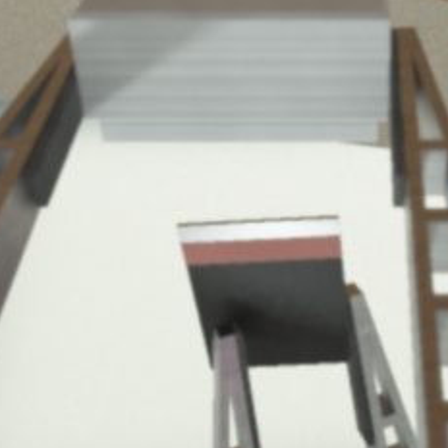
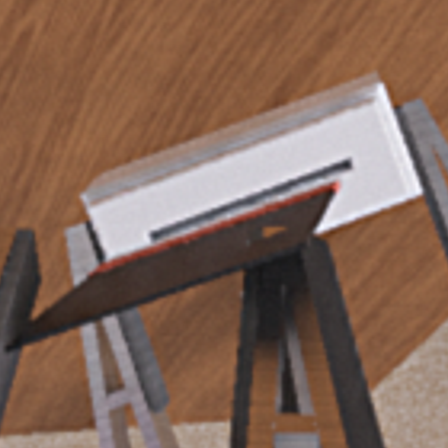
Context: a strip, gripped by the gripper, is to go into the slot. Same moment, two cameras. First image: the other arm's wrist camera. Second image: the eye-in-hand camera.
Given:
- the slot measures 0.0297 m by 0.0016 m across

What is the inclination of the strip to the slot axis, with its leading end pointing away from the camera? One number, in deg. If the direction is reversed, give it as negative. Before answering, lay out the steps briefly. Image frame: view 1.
Leading end at (257, 220)
30 mm back along its center line: (275, 328)
If it were straight, that would be at (265, 337)
The difference has a component of 6.5 px further from the camera
At about 4.52 px/mm, that's 6.5 / 4.52 = 1.4 mm
Its back end leans asin(1.4 / 30) = 3° that way, so its leading end points nearer to the camera
So: -3

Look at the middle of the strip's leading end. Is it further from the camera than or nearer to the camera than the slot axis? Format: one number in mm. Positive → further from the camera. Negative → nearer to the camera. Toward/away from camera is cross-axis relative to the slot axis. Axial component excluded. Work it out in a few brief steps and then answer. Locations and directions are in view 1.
Leading end at (257, 220), slot at (246, 114)
Gap along the axis ≈ 25.6 mm
Pushed straight in, it lands at (249, 104)
Its miss has a component of 10.0 px further from the camera
Scale that way ≈ 3.82 px/mm
Offset = 10.0 / 3.82 = 2.6 mm
So: 2.6

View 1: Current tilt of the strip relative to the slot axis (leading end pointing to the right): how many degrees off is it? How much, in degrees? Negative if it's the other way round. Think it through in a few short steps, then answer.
Leading end at (257, 220)
30 mm back along its center line: (275, 328)
If it were straight, that would be at (265, 337)
The difference has a component of 11.0 px to the right
At about 5.21 px/mm, that's 11.0 / 5.21 = 2.1 mm
Its back end leans asin(2.1 / 30) = 4° that way, so its leading end points to the left
So: -4

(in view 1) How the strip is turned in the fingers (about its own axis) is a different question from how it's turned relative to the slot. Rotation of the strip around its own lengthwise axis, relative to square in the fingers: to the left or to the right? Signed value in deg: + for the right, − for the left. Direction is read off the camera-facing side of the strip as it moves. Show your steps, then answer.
Across its leading end, its midline runs from (178, 224) to (336, 216)
Square in the fingers, that would run from (178, 247) to (332, 195)
So it's rolled about 20° to the left
So: -20

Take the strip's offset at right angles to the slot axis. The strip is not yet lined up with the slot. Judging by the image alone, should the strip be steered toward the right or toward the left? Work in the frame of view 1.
Toward the left

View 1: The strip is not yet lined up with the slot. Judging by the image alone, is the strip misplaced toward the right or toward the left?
Toward the right
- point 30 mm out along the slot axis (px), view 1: (256, 251)
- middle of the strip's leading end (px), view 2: (226, 220)
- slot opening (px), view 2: (249, 200)
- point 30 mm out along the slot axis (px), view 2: (232, 249)
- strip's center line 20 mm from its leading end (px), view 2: (194, 252)
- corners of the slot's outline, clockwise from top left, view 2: (145, 233), (349, 157), (353, 168), (150, 244)
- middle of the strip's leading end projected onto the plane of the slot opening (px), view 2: (241, 183)

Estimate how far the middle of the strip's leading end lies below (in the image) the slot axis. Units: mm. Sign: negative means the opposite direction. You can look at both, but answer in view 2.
-2.5
